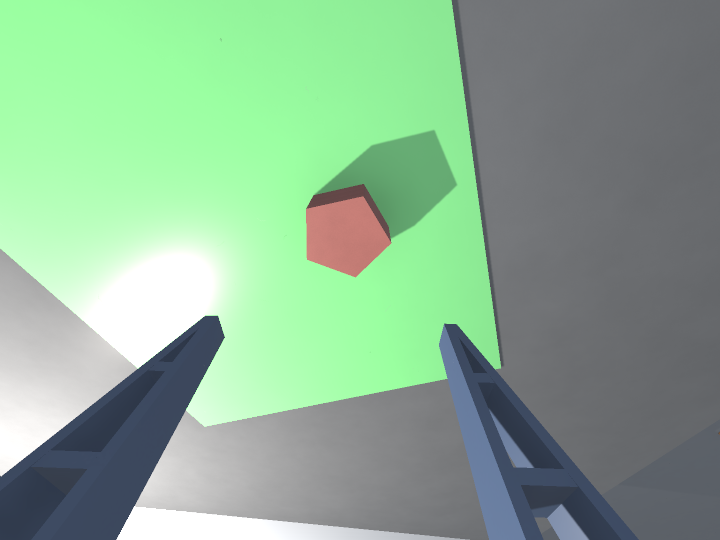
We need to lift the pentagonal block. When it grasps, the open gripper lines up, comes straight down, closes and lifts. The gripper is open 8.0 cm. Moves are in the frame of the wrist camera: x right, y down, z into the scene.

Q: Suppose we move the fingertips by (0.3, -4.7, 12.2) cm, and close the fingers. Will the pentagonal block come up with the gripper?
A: Yes
